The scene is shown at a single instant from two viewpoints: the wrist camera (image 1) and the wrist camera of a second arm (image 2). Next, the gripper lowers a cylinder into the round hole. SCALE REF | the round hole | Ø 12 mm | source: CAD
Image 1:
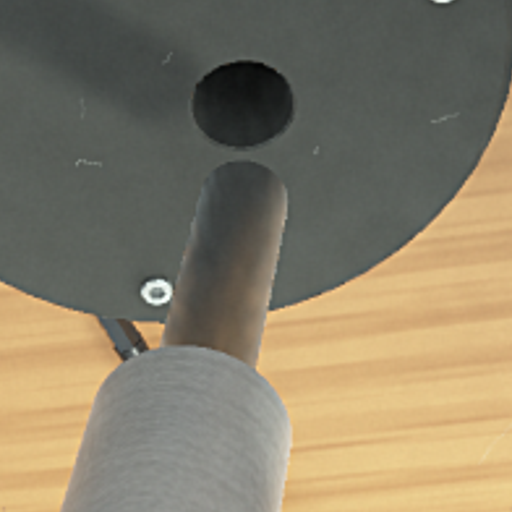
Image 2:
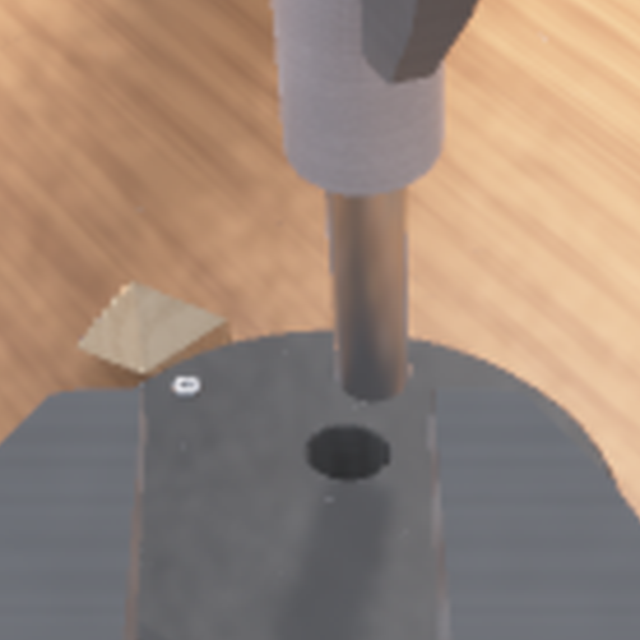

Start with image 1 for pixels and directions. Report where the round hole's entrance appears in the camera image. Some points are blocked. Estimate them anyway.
(242, 106)
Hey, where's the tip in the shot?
(244, 197)
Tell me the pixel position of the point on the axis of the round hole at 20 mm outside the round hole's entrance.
(248, 214)
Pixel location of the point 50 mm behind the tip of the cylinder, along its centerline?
(183, 459)
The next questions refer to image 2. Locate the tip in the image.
(373, 377)
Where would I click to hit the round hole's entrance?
(347, 451)
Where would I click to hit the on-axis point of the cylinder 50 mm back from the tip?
(362, 111)
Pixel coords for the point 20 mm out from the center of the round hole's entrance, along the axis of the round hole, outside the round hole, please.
(353, 341)
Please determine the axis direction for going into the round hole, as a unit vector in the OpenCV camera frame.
[-0.02, 0.75, 0.66]
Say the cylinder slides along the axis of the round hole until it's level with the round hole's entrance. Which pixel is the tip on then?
(369, 446)
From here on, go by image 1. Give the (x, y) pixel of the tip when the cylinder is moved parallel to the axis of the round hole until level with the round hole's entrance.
(241, 130)
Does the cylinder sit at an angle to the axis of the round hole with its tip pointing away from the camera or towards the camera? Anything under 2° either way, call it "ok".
away
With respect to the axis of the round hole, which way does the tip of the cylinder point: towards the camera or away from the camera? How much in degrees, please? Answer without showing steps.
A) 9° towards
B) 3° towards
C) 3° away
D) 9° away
D
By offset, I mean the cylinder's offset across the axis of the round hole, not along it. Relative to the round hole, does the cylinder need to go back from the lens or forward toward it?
Forward toward the lens, 3 mm.
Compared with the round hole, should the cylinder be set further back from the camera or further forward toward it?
Further forward
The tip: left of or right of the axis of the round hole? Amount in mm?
0 mm
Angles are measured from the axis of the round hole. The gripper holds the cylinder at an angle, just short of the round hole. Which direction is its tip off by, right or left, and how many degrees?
Right, 8 degrees
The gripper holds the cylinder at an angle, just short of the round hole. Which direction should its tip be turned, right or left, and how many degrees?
Left, 8 degrees
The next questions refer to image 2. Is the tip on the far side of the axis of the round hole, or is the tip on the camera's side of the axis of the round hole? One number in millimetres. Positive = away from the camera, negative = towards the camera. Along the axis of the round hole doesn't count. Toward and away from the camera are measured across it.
1
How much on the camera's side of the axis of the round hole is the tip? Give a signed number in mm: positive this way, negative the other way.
-1
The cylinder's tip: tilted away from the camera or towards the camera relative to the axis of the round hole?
away
